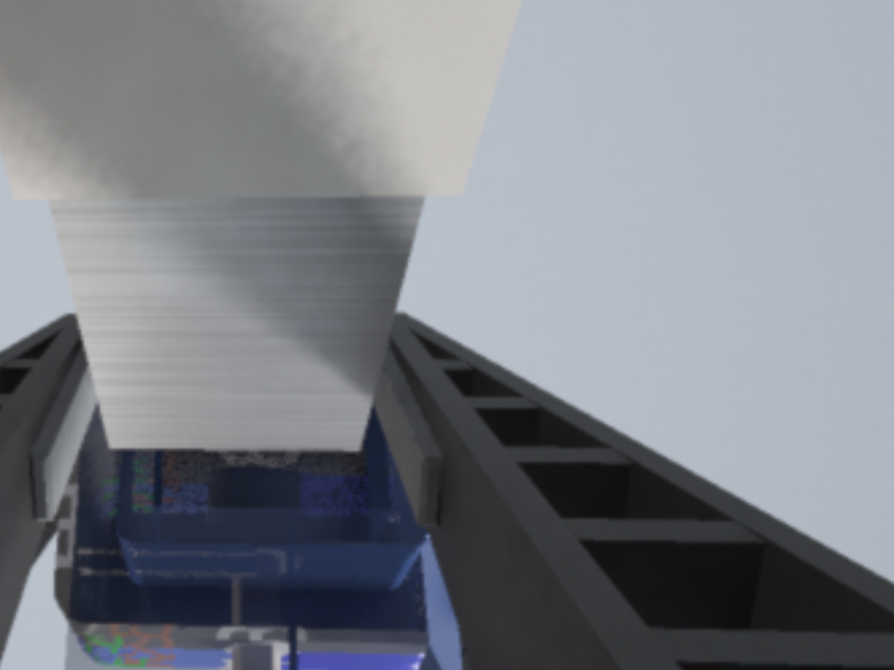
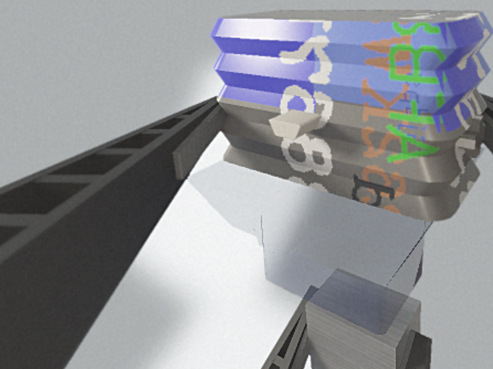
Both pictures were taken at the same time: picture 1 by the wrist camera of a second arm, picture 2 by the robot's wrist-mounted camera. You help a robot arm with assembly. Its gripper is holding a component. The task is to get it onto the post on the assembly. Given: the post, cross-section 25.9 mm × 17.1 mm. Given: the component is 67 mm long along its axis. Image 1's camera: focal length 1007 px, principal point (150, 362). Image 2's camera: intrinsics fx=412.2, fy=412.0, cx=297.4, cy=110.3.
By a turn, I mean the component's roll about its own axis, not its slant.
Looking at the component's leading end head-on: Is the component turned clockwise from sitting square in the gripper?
no
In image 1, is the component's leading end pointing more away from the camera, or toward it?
toward
